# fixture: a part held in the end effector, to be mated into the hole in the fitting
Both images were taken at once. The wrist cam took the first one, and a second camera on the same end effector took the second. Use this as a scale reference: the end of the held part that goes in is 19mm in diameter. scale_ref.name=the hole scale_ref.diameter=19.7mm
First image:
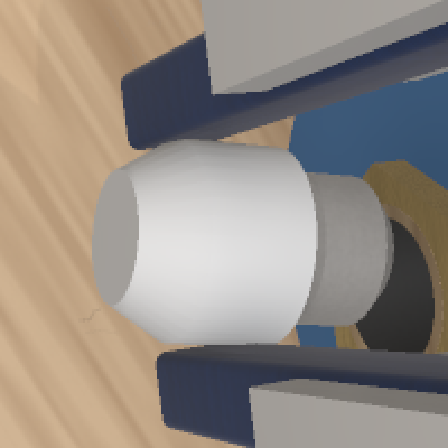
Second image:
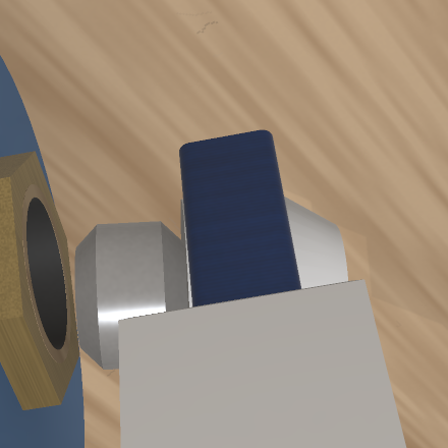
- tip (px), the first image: (364, 252)
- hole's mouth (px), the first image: (388, 292)
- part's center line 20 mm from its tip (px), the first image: (222, 243)
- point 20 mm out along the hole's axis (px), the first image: (250, 313)
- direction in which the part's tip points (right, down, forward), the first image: [0.92, 0.05, 0.39]
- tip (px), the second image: (79, 297)
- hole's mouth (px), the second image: (47, 273)
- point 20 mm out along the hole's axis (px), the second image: (201, 247)
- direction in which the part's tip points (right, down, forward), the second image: [-1.00, 0.05, -0.01]
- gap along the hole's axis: 3 mm
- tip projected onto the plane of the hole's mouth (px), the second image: (58, 300)
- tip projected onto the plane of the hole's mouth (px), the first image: (382, 249)

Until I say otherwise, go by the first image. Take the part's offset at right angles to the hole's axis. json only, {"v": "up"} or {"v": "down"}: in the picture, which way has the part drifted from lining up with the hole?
{"v": "up"}

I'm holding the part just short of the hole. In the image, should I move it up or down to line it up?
down

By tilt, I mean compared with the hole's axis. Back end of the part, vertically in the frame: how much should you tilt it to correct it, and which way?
10°, down

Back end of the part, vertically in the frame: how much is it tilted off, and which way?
10°, up

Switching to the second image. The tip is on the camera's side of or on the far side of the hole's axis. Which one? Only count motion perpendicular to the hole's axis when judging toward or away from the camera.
far side
